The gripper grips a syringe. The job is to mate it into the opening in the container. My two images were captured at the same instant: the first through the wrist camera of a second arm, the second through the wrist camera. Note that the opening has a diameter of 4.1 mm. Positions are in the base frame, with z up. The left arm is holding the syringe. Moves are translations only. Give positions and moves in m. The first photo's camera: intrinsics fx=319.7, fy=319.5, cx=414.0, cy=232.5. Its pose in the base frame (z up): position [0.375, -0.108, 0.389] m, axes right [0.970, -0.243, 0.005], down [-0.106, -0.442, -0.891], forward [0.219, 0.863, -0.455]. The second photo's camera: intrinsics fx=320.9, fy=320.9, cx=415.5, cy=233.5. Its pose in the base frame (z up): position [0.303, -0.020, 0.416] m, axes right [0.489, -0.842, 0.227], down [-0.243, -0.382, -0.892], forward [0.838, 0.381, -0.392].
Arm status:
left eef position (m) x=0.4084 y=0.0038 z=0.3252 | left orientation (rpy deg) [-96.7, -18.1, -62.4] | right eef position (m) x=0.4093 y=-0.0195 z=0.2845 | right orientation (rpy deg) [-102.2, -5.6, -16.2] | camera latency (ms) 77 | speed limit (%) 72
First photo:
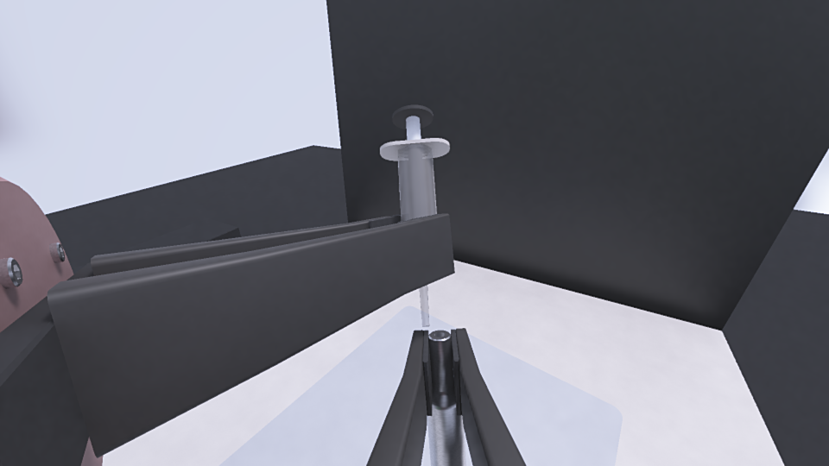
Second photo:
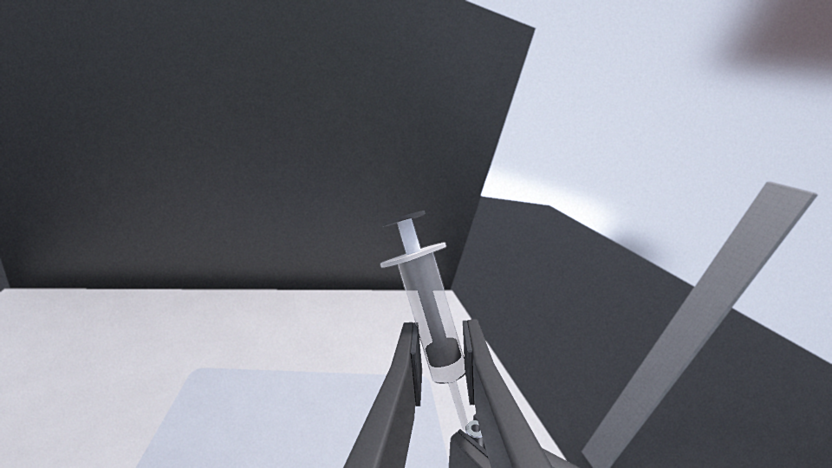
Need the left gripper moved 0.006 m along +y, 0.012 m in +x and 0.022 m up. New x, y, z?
x=0.4204 y=0.0098 z=0.3472

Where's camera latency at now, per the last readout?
77 ms
